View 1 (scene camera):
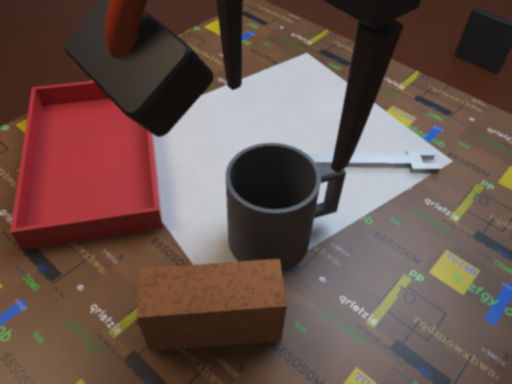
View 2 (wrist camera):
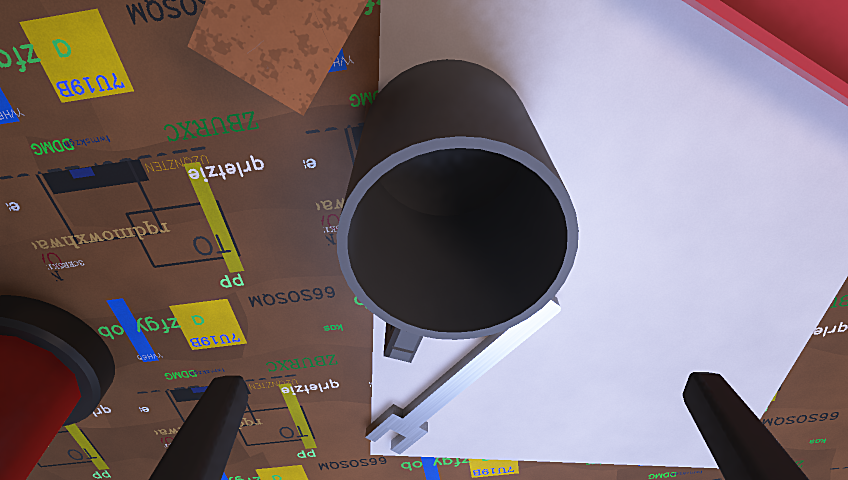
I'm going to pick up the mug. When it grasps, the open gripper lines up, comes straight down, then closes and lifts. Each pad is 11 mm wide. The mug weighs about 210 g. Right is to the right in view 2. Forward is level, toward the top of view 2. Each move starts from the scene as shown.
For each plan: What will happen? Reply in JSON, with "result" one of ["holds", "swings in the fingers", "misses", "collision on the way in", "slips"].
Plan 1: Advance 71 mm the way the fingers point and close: {"result": "holds"}
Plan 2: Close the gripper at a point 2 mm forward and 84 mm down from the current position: {"result": "holds"}
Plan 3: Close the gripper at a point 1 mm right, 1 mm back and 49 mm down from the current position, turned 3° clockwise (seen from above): {"result": "misses"}
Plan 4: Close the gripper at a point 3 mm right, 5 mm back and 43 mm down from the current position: {"result": "misses"}
